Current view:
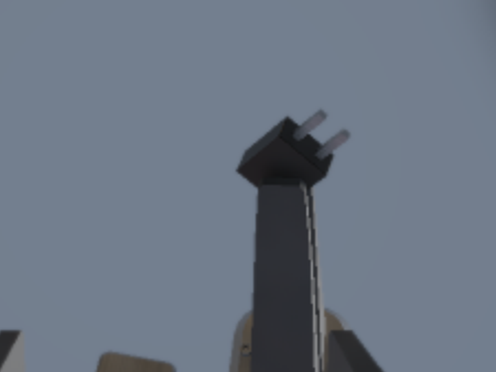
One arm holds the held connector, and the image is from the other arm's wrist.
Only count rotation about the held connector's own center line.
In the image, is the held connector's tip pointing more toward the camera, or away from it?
Toward
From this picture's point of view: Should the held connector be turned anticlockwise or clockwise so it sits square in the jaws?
Anticlockwise
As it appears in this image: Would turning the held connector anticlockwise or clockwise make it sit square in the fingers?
Anticlockwise
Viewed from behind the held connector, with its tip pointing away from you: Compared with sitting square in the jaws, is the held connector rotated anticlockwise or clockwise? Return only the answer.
Anticlockwise
